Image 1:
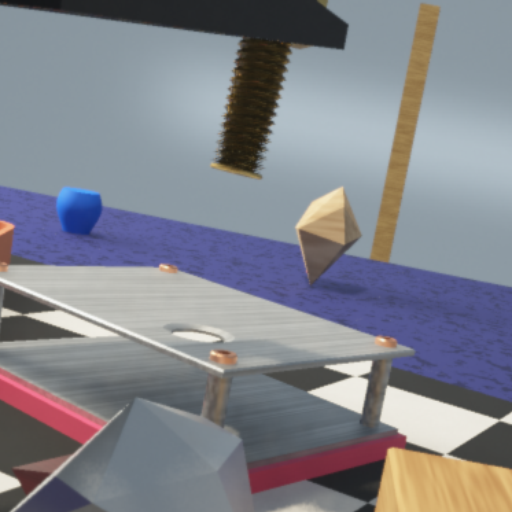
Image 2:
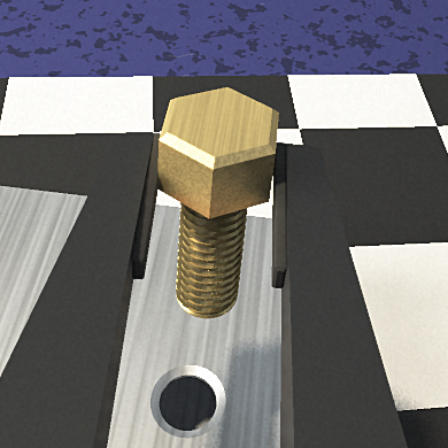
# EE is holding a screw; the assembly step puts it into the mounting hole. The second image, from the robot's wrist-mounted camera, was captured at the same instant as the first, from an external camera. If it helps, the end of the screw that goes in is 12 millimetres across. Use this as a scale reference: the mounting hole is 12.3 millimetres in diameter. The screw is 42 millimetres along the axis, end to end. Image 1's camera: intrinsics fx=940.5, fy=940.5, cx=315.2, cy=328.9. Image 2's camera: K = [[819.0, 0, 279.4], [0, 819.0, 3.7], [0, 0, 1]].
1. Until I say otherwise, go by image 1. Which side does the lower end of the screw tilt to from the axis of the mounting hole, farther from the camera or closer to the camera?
closer
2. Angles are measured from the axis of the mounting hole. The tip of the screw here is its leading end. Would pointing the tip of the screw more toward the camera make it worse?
Yes
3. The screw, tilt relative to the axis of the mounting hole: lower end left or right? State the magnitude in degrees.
left, 4°
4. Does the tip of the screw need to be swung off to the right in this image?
Yes.
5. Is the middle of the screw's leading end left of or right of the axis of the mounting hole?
right
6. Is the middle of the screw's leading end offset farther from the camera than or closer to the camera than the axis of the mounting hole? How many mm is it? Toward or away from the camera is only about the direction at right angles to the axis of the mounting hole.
closer, 0.5 mm
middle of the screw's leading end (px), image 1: [235, 173]
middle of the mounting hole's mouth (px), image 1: [199, 332]
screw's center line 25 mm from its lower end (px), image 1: [262, 58]
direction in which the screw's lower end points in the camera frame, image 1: [-0.24, 0.96, 0.11]
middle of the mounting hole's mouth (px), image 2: [188, 400]
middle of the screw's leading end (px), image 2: [206, 294]
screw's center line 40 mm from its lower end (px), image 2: [220, 127]
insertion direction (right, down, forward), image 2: [-0.10, 0.81, 0.58]
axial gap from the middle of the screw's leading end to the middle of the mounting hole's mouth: 36.0 mm
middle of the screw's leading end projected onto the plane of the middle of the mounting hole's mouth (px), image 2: [198, 395]
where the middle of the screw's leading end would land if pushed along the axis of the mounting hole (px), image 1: [209, 334]
